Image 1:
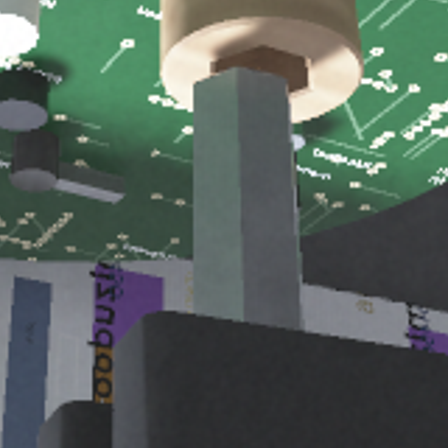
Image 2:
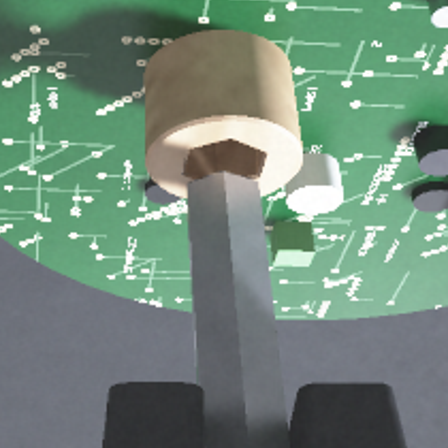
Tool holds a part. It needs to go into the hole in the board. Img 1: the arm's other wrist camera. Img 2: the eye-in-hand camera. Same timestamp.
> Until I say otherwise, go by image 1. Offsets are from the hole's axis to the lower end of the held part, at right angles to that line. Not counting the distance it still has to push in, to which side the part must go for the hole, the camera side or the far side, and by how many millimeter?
To the far side, 1.3 mm.

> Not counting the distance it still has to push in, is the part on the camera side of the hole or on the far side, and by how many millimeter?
On the camera side, 1.3 mm.

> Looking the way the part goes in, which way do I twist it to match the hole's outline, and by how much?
Clockwise, 6°

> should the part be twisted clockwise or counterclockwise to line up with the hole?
clockwise

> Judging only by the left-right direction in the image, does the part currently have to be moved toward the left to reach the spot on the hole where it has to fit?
No

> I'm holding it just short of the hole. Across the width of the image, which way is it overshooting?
To the left.
